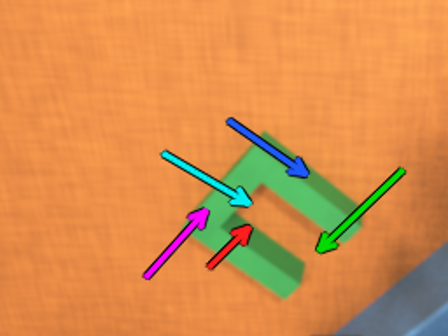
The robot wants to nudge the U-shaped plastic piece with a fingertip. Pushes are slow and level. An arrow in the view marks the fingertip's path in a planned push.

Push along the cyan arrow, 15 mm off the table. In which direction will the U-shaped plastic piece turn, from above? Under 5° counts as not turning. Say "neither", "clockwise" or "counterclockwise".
neither
